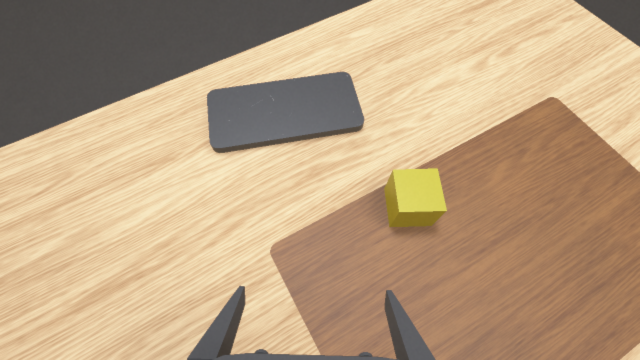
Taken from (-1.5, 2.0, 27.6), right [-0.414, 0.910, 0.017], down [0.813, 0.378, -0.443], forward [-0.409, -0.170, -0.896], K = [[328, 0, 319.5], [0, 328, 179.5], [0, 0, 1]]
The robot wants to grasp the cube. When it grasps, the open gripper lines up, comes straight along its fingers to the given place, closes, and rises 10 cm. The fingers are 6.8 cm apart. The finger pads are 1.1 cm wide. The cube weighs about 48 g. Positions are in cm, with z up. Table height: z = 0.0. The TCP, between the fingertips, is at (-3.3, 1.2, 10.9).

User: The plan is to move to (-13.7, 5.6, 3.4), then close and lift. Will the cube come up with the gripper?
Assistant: Yes.

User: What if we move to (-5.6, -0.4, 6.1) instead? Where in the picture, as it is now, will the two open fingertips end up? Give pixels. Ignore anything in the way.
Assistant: (255, 258) and (359, 261)

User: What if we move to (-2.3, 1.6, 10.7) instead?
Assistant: (242, 318) and (385, 322)

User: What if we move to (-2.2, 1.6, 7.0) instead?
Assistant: (254, 324) and (372, 327)

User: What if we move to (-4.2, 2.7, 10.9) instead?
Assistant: (281, 289) and (419, 293)

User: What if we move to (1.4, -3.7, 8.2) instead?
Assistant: (126, 345) and (256, 349)

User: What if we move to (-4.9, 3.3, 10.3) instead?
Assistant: (298, 283) and (431, 287)

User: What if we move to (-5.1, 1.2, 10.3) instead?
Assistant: (265, 261) and (395, 265)

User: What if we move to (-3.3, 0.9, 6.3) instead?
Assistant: (254, 301) and (365, 304)
